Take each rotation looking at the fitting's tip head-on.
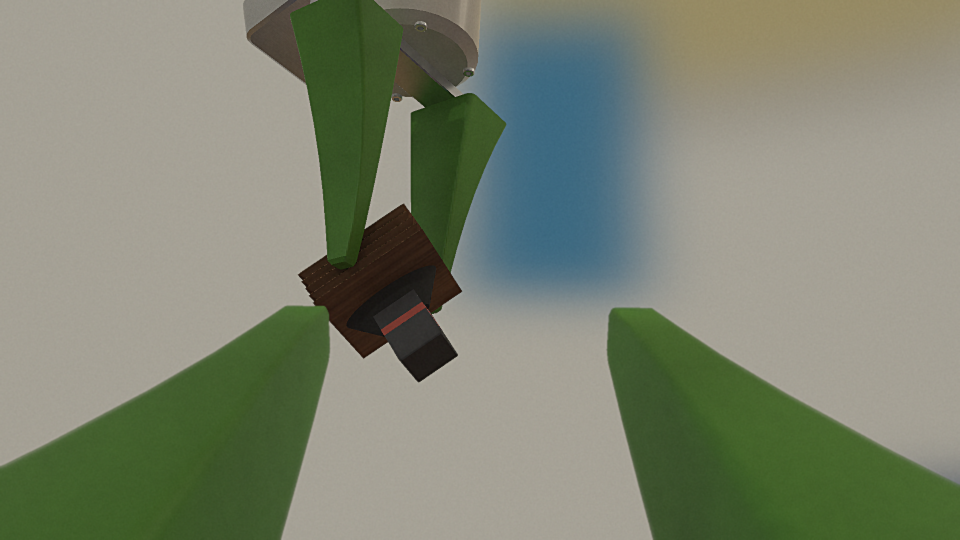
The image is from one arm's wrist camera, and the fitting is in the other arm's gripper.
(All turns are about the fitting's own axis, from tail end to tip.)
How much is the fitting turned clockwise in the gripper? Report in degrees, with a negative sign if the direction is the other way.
16
